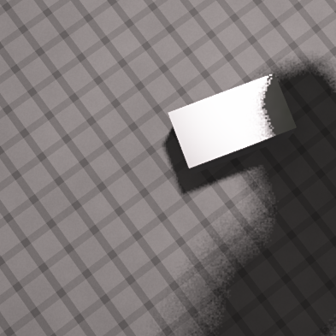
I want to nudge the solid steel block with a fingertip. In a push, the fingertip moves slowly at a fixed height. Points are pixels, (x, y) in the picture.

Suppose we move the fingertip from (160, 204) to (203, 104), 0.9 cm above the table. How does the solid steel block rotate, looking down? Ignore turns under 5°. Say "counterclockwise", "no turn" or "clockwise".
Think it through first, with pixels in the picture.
In the picture, it goes mostly up.
The center of mass is at (231, 125).
The push's line passes left of the center of mass.
Pushing up, left of the center of mass, turns it clockwise.
Answer: clockwise
